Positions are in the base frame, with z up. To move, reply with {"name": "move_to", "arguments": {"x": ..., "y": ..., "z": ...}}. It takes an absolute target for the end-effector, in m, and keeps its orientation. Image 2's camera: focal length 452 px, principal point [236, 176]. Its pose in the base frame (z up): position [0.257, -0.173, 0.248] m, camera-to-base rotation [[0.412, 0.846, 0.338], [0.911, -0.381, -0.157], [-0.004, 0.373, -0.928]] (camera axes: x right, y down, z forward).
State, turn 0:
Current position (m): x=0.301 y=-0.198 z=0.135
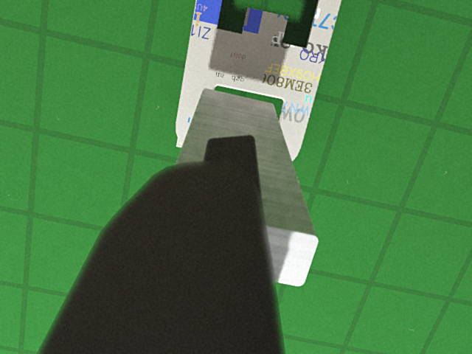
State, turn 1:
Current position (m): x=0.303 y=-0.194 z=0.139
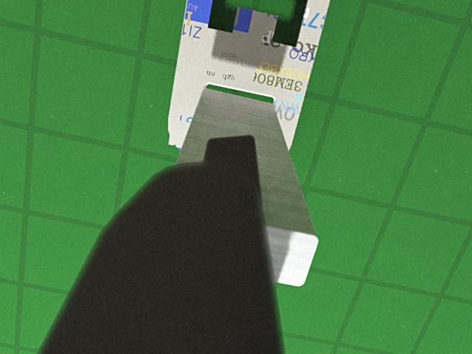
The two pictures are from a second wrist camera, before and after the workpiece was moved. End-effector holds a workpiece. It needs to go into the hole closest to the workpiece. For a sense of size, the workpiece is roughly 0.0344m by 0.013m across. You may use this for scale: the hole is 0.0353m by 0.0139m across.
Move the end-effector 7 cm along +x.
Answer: {"name": "move_to", "arguments": {"x": 0.373, "y": -0.194, "z": 0.139}}
